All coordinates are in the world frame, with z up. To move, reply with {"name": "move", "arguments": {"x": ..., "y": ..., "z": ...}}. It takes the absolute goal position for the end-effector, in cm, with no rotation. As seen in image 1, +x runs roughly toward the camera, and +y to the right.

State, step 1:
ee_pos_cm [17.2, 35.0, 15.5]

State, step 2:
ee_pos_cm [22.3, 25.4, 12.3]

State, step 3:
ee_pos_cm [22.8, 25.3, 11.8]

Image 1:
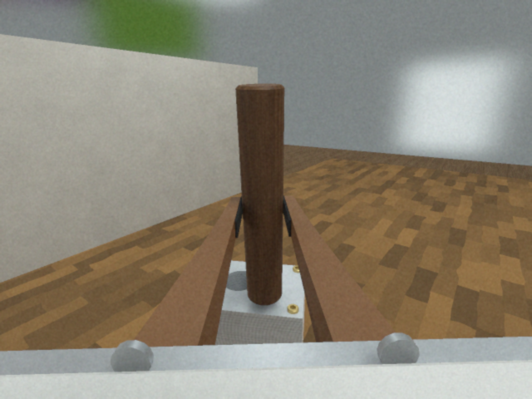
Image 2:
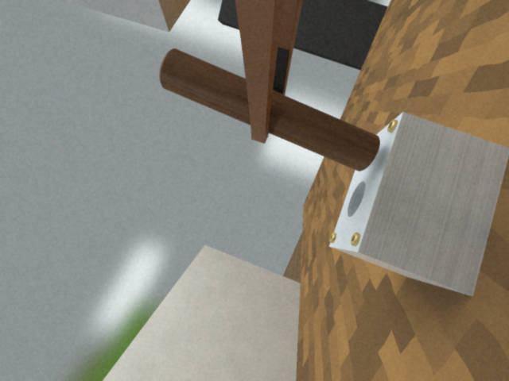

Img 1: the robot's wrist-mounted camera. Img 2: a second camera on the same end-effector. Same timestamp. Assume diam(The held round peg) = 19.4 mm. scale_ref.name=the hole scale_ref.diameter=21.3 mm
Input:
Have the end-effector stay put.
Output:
{"name": "move", "arguments": {"x": 22.8, "y": 25.3, "z": 11.8}}
